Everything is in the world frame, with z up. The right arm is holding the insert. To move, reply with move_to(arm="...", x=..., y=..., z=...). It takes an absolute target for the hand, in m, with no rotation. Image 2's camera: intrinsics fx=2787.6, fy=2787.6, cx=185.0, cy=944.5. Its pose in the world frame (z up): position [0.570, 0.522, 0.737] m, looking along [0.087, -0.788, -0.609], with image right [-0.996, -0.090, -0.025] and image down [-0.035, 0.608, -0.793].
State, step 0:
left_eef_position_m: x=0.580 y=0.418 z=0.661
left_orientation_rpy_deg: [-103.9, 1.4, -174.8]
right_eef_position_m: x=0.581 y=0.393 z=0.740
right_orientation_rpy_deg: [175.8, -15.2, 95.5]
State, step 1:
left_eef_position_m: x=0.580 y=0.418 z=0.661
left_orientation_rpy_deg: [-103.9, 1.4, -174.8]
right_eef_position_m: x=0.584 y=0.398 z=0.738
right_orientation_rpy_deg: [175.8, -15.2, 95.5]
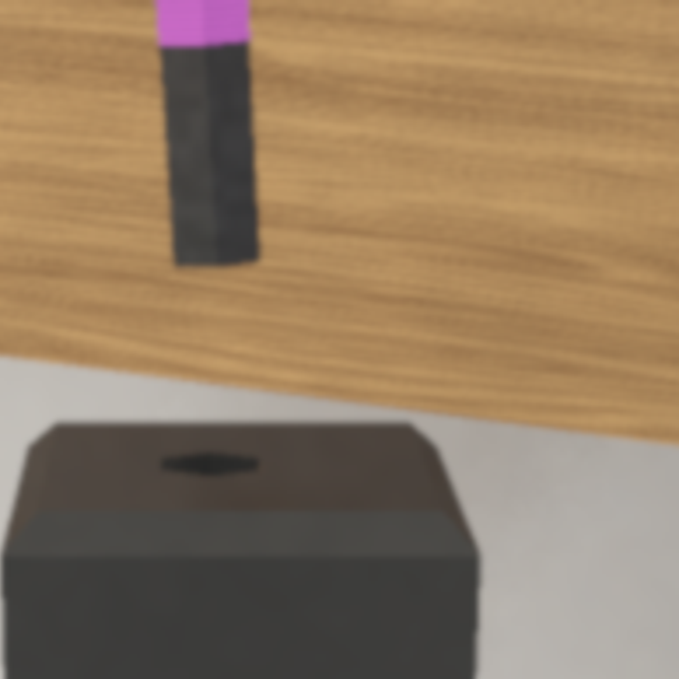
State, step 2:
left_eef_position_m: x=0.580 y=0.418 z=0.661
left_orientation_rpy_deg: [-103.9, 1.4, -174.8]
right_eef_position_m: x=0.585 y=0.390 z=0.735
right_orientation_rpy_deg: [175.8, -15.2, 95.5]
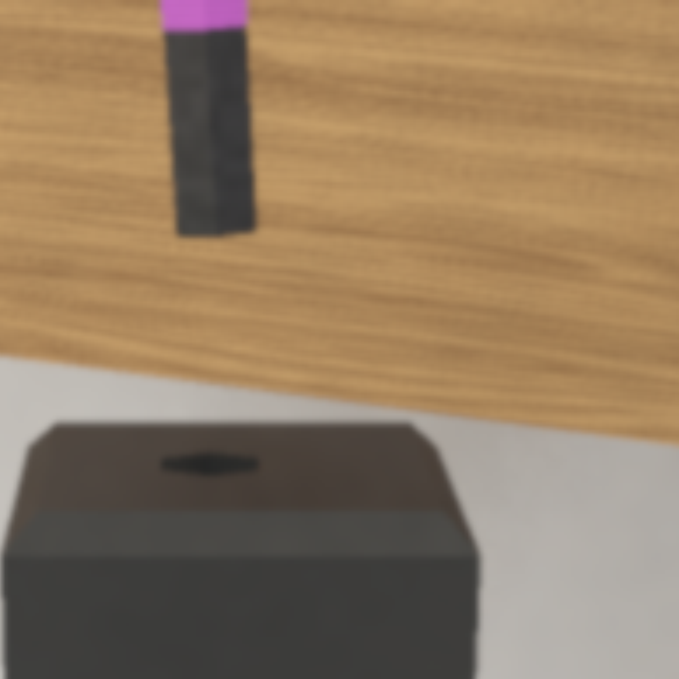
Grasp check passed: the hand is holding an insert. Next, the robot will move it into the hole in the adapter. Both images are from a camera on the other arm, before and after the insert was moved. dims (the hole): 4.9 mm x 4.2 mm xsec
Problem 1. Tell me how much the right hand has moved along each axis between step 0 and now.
x=0.004 y=-0.003 z=-0.005
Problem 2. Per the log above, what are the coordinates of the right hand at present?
x=0.585 y=0.390 z=0.735
